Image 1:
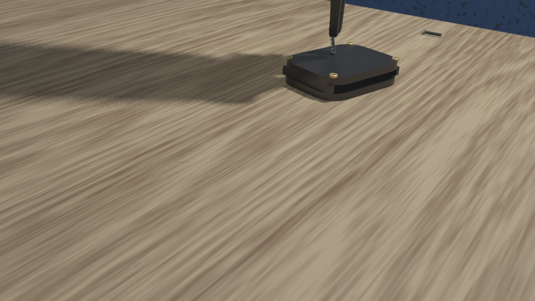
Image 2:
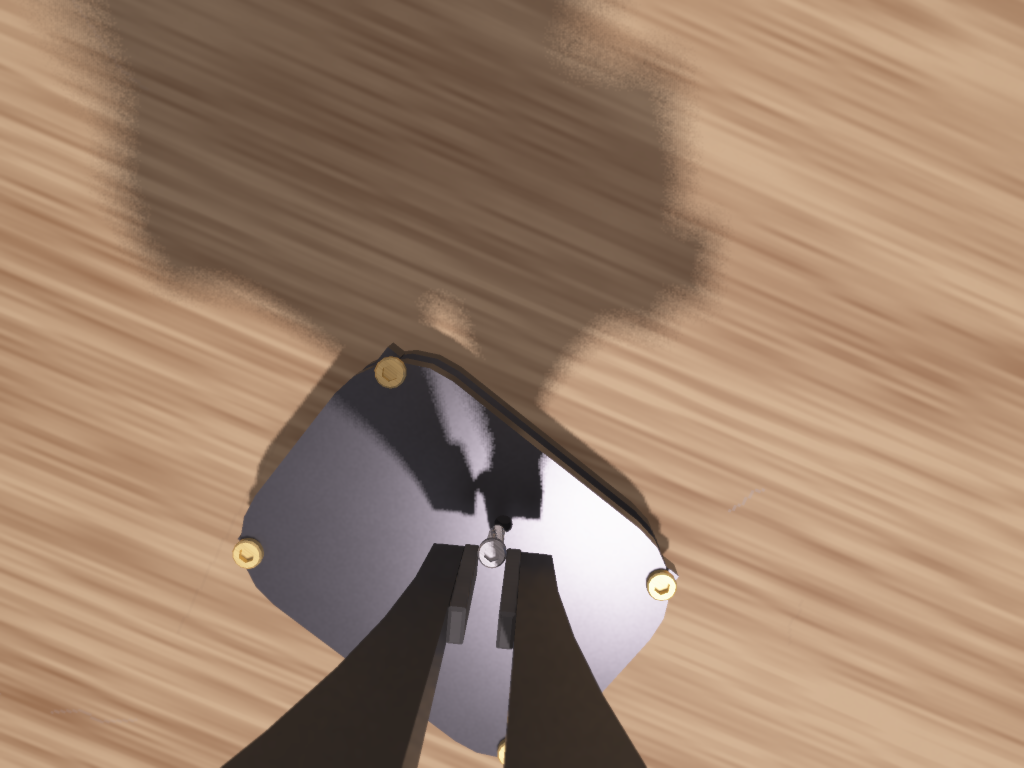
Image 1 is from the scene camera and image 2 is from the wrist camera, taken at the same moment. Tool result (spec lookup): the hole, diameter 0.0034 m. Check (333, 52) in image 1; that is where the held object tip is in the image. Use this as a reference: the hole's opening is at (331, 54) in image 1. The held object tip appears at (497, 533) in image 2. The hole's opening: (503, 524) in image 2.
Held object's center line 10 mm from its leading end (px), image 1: (332, 38)
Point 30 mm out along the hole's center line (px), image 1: (335, 12)
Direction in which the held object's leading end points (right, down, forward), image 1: [0.12, 0.90, 0.42]
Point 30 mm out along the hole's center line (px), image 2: (493, 590)
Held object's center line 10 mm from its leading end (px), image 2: (494, 544)
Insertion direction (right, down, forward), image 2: [0.04, -0.17, 0.98]
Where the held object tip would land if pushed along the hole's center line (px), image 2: (497, 529)
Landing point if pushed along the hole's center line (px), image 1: (333, 54)
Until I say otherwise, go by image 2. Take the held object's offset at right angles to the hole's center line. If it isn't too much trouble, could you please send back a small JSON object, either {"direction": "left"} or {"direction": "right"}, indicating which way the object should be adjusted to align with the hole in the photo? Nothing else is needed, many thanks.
{"direction": "right"}
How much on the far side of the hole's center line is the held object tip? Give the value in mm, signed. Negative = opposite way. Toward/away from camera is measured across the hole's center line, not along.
1.2
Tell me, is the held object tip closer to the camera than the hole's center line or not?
No
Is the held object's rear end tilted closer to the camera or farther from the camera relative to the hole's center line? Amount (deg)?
9 deg closer
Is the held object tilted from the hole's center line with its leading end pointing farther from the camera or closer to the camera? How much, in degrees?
9 deg farther
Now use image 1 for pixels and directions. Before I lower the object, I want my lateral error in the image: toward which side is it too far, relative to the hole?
The right.
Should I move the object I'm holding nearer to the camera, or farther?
I should move it farther.
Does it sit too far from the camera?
No.
